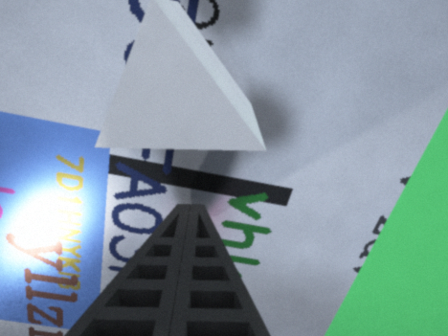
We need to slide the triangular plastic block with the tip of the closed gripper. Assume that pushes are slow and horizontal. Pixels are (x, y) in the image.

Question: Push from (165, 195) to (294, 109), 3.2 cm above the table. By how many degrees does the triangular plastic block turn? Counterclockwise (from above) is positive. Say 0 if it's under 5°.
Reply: 31
